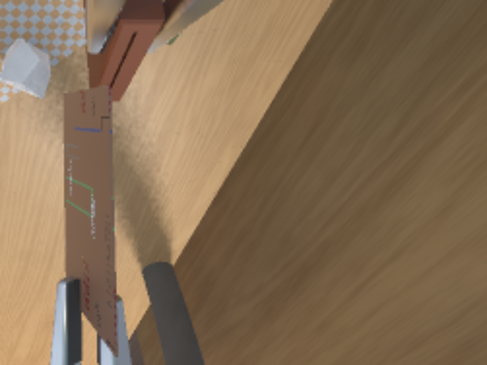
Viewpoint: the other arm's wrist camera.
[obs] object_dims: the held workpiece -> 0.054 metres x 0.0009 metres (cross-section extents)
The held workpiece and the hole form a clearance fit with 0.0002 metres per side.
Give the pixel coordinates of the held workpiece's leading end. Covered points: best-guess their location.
(83, 89)
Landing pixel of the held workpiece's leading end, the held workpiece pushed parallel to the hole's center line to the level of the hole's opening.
(81, 66)
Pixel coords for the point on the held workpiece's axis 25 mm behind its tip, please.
(84, 153)
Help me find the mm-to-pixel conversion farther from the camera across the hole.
1.0
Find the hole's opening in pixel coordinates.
(120, 66)
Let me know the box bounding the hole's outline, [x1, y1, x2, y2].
[107, 33, 136, 90]
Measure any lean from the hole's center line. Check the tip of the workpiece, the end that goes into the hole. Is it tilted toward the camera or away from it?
Toward the camera
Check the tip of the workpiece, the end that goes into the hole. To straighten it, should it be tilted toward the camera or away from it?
Away from it
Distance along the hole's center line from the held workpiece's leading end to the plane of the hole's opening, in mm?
10.1 mm
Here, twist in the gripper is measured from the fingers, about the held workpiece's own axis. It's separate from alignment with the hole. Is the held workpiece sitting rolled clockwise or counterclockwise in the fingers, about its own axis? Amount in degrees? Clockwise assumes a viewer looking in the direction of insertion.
28° counterclockwise
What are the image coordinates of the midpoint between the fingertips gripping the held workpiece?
(88, 286)
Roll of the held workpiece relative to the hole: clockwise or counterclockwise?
Clockwise
